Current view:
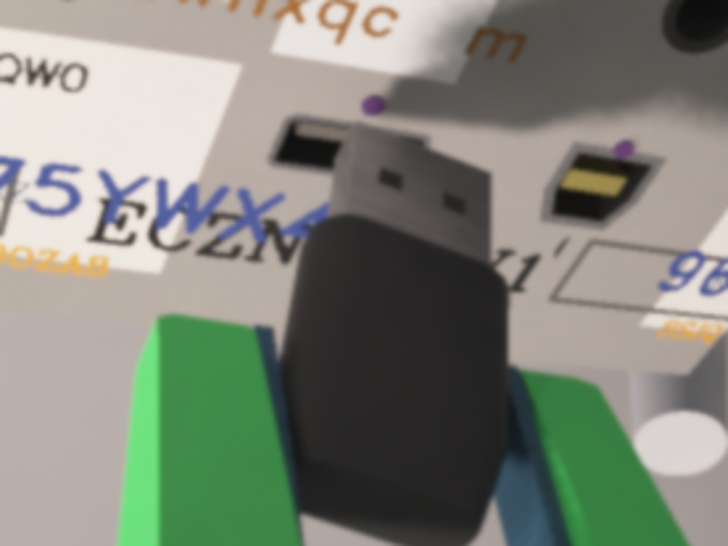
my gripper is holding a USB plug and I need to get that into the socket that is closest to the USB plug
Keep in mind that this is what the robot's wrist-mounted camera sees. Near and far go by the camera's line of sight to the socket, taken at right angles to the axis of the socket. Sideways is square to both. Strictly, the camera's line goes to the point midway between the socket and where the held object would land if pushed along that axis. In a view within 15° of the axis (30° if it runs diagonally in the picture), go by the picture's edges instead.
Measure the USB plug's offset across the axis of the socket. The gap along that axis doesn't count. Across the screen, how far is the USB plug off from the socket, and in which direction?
5 mm to the right

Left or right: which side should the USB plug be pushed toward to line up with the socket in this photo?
left

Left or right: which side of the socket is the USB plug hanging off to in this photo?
right

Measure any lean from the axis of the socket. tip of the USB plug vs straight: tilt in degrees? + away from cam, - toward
+10°

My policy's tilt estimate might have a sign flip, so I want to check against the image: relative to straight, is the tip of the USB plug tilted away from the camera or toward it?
The tip is tilted away from the camera.

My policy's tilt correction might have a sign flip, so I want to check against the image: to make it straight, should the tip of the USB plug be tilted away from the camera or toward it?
The tip should be tilted toward the camera.

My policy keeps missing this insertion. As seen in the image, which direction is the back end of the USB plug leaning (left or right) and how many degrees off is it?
Left, 14 degrees

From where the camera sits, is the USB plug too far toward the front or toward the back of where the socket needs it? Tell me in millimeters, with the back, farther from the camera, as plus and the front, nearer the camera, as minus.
-2 mm

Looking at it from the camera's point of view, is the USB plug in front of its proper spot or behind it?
front
